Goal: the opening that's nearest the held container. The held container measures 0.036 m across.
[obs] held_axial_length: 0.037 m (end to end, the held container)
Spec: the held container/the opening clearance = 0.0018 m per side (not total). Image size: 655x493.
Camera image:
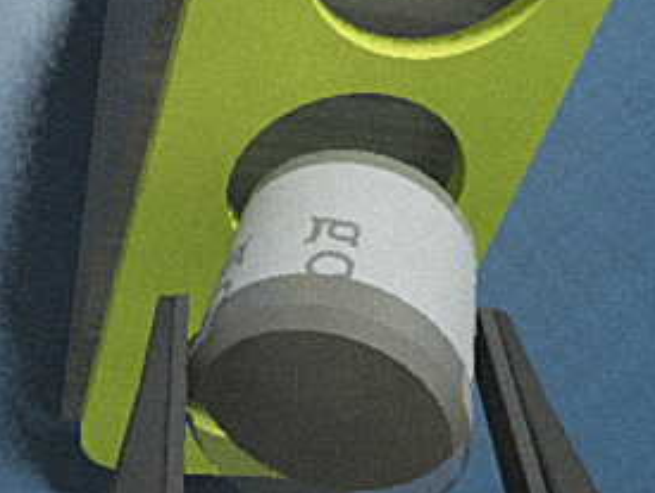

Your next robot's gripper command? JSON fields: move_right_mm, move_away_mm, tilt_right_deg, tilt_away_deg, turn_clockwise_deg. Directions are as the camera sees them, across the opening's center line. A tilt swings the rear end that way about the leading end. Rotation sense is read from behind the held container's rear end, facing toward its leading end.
{"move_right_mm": 0.8, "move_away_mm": -0.7, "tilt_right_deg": 16, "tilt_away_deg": 13, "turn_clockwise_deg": 0}
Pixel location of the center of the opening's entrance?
[347, 189]
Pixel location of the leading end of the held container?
[356, 242]
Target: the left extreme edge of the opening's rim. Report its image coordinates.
[230, 220]
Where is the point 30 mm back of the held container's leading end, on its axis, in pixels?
[327, 390]
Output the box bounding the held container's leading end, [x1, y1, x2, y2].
[256, 154, 462, 323]
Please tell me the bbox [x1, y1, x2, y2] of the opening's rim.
[227, 92, 465, 274]
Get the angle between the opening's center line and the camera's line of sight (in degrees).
45°
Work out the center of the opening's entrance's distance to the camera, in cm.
16.8 cm
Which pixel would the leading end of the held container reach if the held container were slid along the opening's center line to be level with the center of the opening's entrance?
[343, 193]
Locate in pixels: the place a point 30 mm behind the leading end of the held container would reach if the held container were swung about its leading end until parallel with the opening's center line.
[403, 415]
